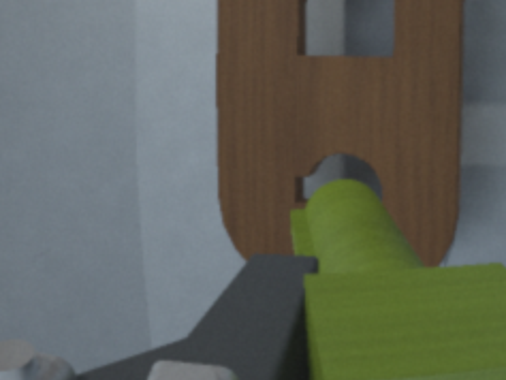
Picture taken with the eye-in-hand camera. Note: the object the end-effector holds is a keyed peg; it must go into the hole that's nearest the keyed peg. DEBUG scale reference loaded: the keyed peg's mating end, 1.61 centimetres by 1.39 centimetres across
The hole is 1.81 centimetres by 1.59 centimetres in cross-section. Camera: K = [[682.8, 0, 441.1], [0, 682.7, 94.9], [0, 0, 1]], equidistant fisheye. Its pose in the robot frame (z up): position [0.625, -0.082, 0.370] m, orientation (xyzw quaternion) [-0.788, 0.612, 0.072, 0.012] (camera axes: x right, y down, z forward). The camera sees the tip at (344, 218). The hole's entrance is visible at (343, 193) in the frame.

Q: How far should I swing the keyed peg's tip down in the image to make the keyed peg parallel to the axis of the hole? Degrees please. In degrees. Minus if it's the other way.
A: 2

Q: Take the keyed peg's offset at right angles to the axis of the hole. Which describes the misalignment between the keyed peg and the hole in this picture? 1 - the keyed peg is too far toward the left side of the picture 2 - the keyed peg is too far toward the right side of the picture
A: 2

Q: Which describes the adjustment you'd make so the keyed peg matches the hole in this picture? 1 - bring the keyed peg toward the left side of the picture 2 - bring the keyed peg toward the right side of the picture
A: 1

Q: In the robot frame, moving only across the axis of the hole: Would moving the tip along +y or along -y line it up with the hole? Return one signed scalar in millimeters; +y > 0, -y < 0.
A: 5

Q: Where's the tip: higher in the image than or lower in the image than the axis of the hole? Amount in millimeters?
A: 1 mm lower

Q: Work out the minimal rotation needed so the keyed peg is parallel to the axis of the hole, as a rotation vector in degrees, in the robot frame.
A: [-22, -3, 0]

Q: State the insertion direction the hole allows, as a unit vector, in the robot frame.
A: [0.00, 0.00, -1.00]
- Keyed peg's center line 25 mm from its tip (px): (365, 267)
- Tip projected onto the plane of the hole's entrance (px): (367, 197)
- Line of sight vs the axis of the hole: 20°

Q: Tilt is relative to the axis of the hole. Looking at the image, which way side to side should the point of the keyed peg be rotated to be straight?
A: Right
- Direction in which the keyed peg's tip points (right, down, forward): [-0.25, -0.10, 0.96]

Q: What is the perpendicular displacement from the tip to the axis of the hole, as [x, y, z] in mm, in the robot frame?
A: [-0.6, 4.8, 0.0]
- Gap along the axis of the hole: 17 mm
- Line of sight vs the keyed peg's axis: 17°
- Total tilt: 22°
